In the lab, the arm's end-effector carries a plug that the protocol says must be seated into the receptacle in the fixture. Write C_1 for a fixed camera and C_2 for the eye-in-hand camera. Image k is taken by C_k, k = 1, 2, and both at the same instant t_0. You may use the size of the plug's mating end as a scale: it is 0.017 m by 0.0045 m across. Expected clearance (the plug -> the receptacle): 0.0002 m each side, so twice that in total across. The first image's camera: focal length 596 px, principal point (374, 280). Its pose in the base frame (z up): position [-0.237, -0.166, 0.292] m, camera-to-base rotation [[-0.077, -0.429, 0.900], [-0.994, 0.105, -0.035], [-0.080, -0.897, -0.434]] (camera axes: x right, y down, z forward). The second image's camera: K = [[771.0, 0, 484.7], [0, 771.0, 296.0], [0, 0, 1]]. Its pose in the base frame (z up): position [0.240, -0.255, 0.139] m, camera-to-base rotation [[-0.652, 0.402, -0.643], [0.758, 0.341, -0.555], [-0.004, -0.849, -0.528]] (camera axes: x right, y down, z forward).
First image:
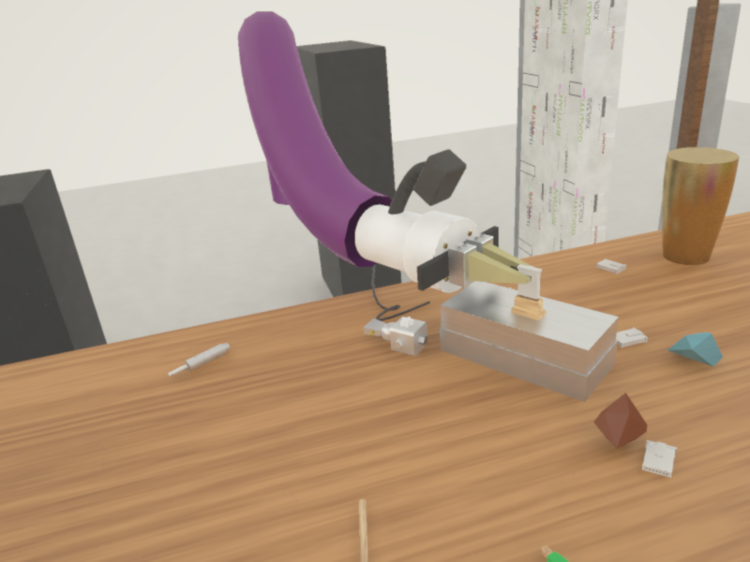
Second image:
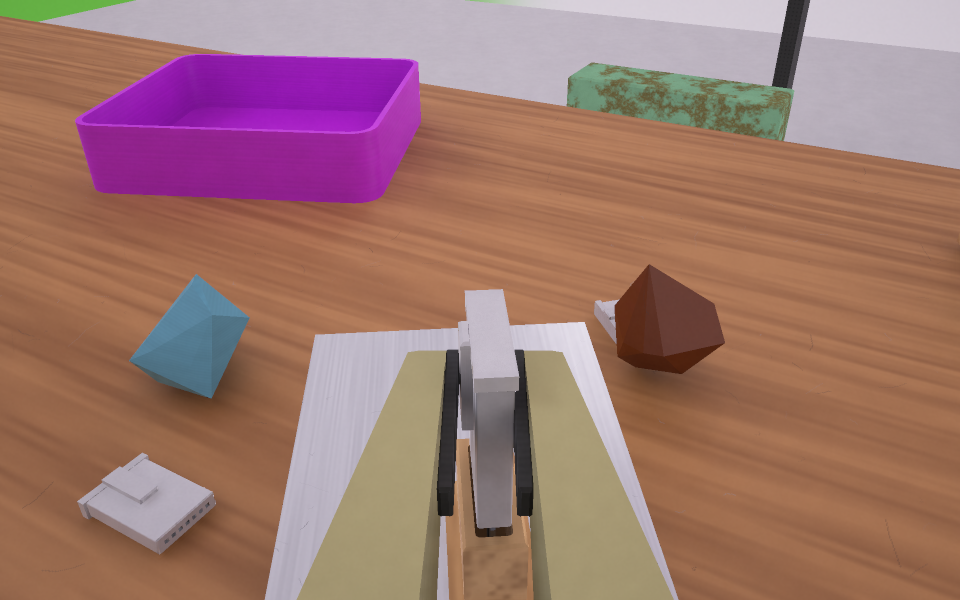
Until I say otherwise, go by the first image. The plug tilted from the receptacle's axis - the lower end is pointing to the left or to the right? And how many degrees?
0.3 deg right
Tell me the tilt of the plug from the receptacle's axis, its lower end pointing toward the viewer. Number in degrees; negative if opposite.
-0.1
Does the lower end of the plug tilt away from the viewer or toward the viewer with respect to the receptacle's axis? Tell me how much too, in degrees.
0.1 deg away
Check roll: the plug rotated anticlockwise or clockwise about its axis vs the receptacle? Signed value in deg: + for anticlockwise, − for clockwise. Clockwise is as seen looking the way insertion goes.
0.0
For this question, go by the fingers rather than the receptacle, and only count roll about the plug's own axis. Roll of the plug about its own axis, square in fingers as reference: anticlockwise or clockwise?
anticlockwise
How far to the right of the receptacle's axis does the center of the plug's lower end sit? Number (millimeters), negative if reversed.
0
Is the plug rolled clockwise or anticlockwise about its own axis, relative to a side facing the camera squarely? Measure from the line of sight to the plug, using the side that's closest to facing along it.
clockwise
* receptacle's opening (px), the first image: (528, 297)
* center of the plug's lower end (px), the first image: (528, 295)
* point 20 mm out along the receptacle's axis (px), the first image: (529, 275)
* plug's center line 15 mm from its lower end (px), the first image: (529, 279)
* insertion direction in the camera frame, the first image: [0.08, 0.90, 0.43]
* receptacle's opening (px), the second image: (489, 487)
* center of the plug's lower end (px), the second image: (489, 480)
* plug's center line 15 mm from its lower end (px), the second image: (489, 395)
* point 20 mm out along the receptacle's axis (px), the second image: (488, 372)
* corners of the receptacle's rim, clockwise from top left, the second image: (467, 444), (500, 442), (513, 535), (475, 537)
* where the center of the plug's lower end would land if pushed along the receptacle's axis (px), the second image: (489, 487)
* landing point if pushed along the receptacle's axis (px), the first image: (528, 297)
